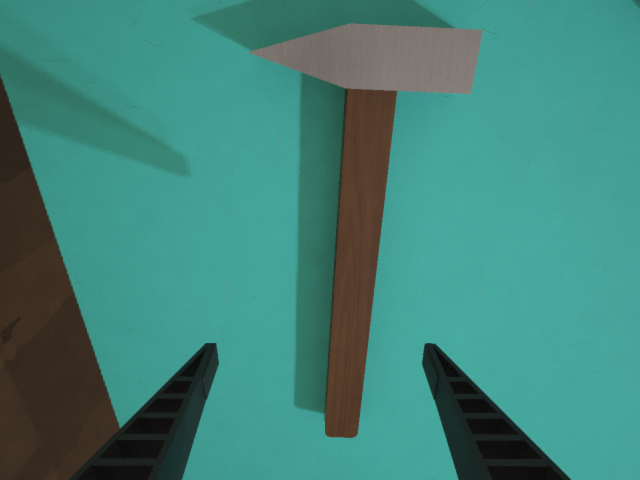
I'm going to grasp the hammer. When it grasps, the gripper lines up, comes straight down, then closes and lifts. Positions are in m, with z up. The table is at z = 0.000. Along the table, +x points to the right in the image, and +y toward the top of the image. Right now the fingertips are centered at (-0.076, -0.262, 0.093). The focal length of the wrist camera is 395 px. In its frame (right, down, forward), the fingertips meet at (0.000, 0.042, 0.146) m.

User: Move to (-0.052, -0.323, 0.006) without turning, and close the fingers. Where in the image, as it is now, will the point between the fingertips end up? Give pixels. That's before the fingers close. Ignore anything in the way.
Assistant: (357, 336)

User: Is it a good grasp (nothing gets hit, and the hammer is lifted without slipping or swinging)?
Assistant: No.

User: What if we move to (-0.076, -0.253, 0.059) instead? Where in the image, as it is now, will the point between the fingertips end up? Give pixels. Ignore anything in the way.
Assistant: (320, 284)

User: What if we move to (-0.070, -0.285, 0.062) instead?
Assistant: (331, 347)
